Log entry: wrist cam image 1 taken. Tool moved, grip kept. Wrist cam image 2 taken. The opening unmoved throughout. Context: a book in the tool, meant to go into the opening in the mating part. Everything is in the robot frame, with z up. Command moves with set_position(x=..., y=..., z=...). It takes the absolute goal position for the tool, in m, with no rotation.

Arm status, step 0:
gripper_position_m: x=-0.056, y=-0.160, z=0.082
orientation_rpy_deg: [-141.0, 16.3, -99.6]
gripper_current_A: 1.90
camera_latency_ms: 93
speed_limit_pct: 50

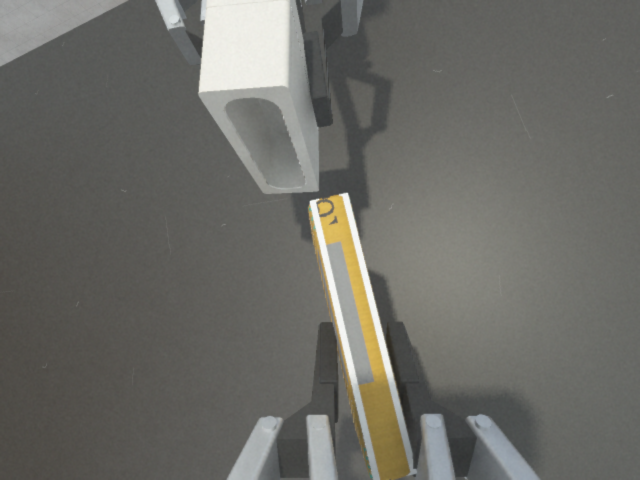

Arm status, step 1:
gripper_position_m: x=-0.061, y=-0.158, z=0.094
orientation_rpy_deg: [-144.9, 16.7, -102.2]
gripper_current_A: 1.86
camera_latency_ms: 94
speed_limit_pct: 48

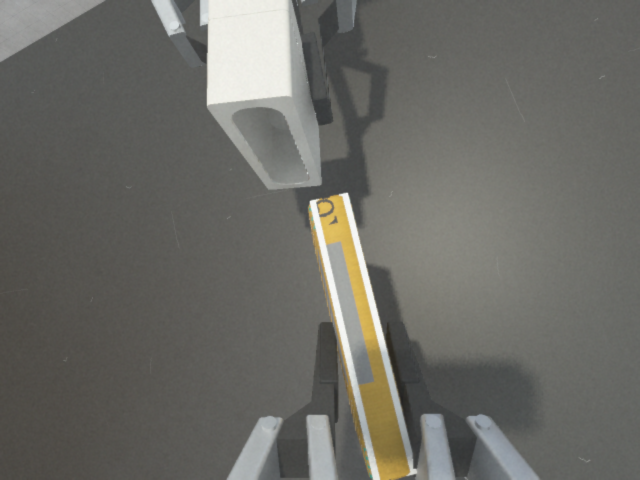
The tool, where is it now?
x=-0.061, y=-0.158, z=0.094
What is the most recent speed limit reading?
48%
